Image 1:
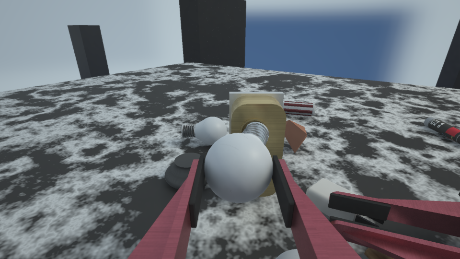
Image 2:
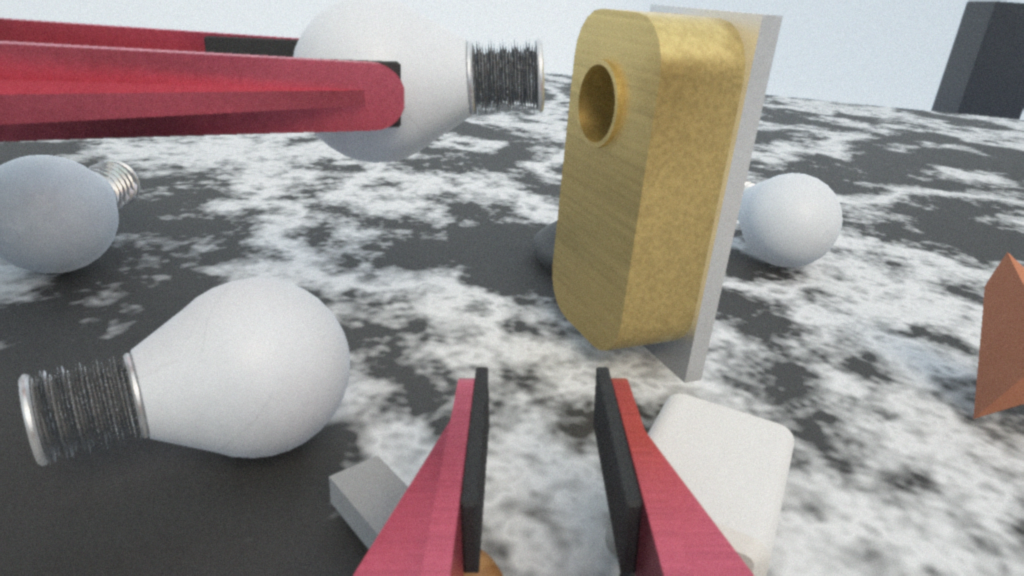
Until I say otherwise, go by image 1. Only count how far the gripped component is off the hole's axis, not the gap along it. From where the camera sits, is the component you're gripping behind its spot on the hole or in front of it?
In front
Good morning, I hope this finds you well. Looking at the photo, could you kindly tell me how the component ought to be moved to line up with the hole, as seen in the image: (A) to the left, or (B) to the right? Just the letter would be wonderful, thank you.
A
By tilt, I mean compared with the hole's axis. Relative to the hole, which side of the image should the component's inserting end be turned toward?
Left
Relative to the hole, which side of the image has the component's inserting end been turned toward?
Right
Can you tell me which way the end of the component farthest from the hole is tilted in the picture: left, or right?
Left
